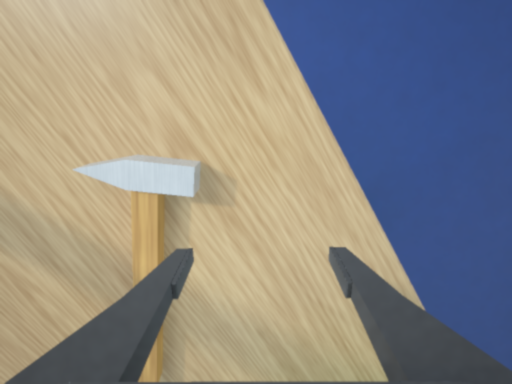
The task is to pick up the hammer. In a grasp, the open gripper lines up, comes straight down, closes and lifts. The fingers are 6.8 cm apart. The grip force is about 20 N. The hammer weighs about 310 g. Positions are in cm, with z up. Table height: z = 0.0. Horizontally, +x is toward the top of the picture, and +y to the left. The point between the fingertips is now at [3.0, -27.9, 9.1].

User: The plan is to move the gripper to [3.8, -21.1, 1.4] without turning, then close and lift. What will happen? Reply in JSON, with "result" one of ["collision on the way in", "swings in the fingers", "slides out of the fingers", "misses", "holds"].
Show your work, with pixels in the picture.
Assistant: Open fingertips: [125, 193] and [214, 192]
Their height above the table: 1.4 cm
Way in: clear.
The fingers overlap it by 0.8 cm from their tips.
Width at the pads: 4.8 cm
Once gripped, the pads press on it about 5° from head-on.
Weight: about 310 g
Center of mass: [150, 191], 1.4 cm horizontally from the middle of where it's gripped
The pads can hold that.
Answer: {"result": "holds"}

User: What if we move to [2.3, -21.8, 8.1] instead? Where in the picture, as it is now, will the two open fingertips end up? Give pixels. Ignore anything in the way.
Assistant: [87, 256] and [211, 255]

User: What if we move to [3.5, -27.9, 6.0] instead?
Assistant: [204, 222] and [316, 220]

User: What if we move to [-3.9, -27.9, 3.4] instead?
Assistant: [215, 298] and [304, 297]

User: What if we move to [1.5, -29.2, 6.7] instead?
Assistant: [225, 257] and [338, 256]

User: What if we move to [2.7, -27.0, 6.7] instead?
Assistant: [187, 238] and [302, 237]

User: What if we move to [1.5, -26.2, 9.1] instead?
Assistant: [163, 279] and [293, 278]

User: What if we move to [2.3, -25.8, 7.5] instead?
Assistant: [163, 250] and [283, 249]
